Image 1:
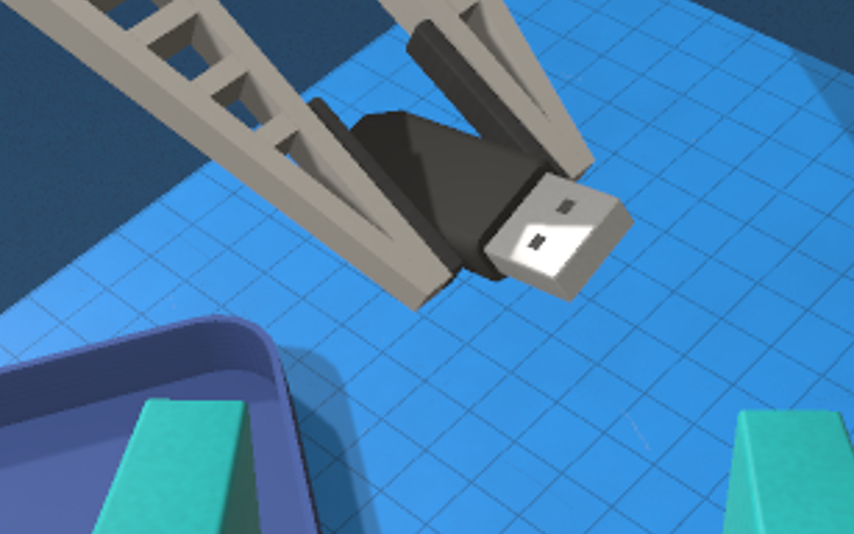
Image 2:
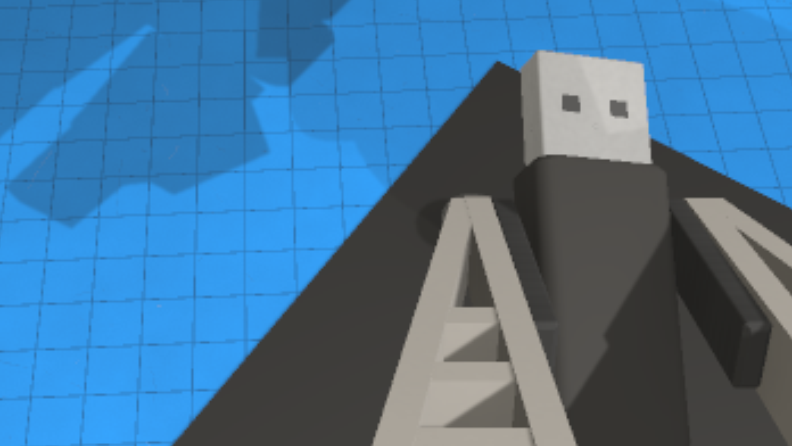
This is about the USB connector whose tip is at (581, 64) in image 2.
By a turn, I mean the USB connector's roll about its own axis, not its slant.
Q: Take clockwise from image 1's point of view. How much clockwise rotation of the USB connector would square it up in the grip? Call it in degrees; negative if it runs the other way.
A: +14
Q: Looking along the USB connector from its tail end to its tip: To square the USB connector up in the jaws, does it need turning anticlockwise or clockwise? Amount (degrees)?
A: 14° anticlockwise
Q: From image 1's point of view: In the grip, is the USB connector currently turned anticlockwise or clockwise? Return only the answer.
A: Anticlockwise
